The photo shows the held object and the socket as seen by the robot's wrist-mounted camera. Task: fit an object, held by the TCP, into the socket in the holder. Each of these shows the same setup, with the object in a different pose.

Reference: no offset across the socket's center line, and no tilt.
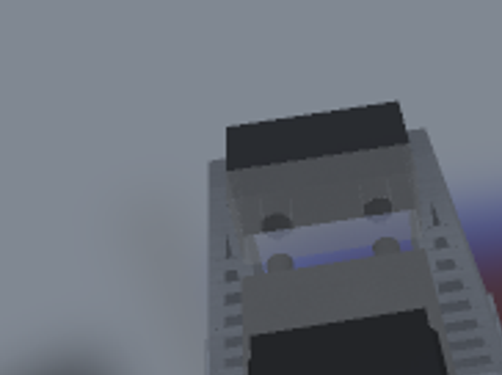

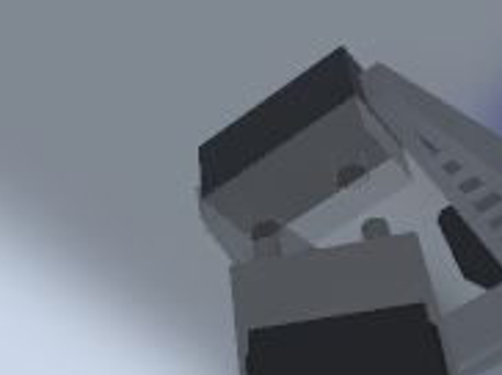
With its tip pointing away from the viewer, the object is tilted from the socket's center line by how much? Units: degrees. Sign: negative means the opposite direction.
0.0
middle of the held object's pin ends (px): [320, 235]
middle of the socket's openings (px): [308, 207]
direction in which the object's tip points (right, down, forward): [-0.19, -0.76, 0.62]
